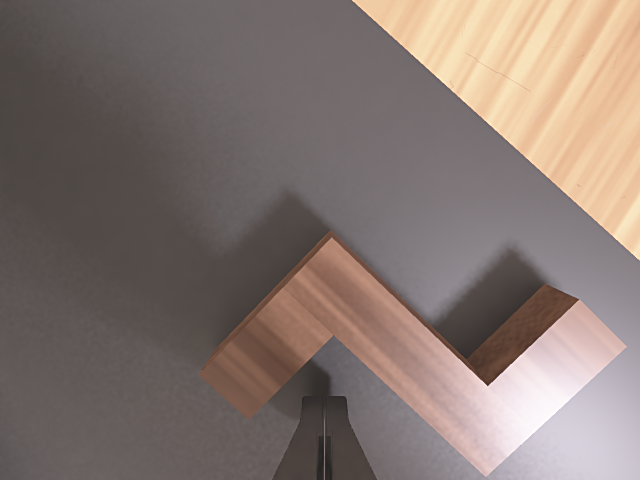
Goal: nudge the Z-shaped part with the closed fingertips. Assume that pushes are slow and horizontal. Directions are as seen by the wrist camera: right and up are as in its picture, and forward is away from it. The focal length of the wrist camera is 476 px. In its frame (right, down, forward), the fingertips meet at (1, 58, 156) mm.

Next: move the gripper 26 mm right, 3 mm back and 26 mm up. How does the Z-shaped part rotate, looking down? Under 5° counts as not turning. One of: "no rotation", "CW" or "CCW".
no rotation

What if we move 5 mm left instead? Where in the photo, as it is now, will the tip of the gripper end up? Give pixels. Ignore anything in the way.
(308, 418)

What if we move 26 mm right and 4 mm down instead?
(404, 429)

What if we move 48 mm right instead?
(472, 418)
